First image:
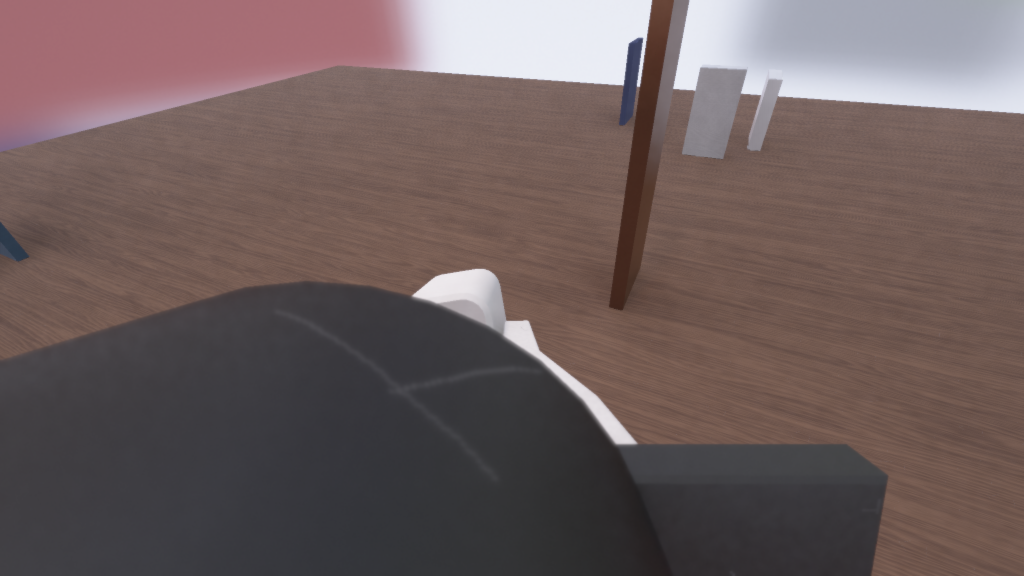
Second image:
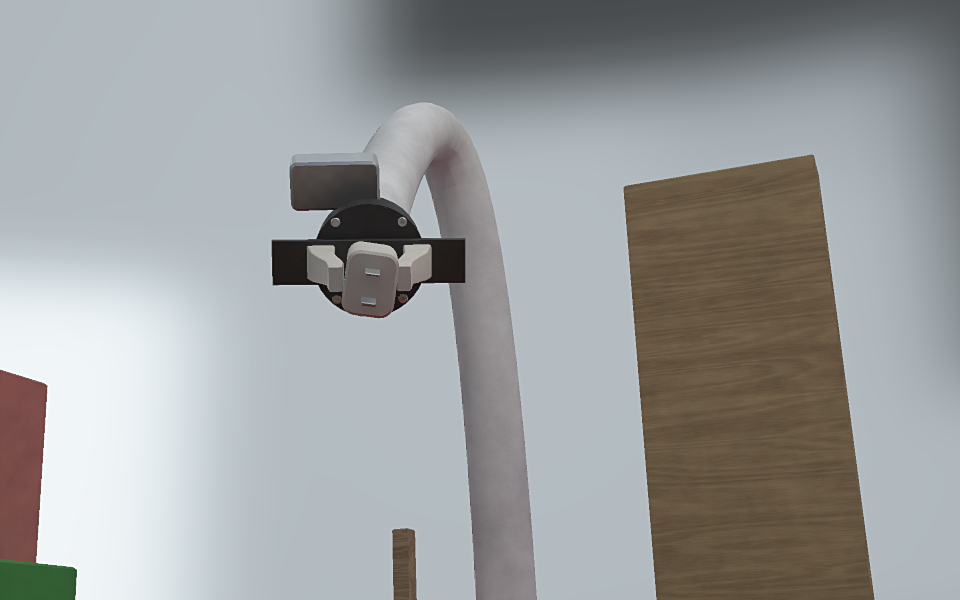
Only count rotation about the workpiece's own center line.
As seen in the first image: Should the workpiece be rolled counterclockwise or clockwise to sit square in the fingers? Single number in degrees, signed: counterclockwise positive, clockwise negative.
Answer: -9
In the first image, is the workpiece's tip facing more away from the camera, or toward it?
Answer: Away
